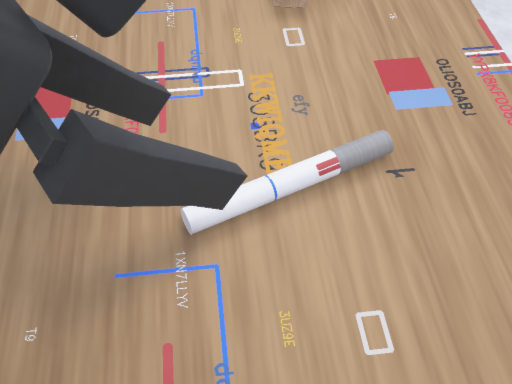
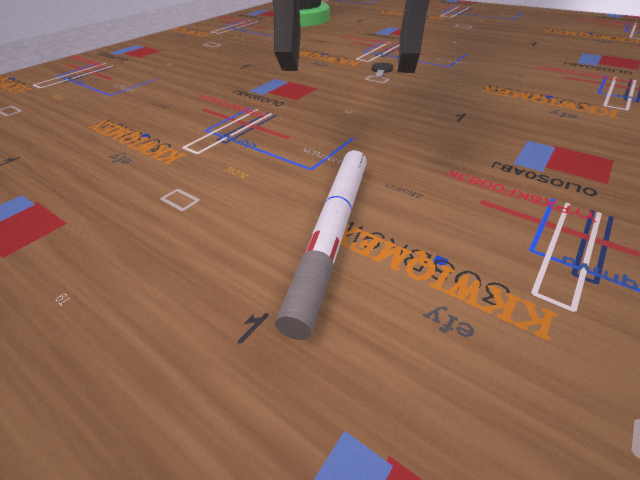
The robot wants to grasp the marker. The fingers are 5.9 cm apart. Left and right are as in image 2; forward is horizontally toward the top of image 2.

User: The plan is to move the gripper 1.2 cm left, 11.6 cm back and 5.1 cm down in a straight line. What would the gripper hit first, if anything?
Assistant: Nothing
